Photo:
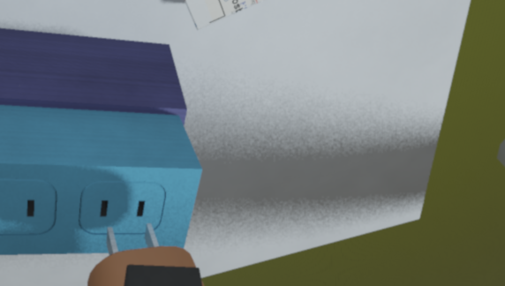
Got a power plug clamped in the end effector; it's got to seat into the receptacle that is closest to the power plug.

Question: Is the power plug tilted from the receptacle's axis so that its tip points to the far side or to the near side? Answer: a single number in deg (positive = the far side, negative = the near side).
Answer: -3
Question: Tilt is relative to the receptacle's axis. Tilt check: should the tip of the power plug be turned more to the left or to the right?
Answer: right
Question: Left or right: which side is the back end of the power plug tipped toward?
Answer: Right
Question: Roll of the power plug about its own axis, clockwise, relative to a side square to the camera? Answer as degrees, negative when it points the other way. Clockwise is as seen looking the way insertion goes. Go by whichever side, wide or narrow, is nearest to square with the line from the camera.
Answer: 16
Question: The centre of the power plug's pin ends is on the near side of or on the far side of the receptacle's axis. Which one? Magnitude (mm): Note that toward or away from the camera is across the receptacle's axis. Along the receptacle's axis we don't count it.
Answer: far side, 0.3 mm
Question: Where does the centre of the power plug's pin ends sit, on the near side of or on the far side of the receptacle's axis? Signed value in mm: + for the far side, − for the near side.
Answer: 0.3
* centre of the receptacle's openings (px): (122, 208)
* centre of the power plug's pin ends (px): (128, 231)
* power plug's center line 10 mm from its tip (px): (135, 255)
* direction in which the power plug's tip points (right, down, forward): [-0.28, -0.52, 0.81]
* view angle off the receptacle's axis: 40°
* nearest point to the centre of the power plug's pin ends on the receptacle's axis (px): (125, 231)
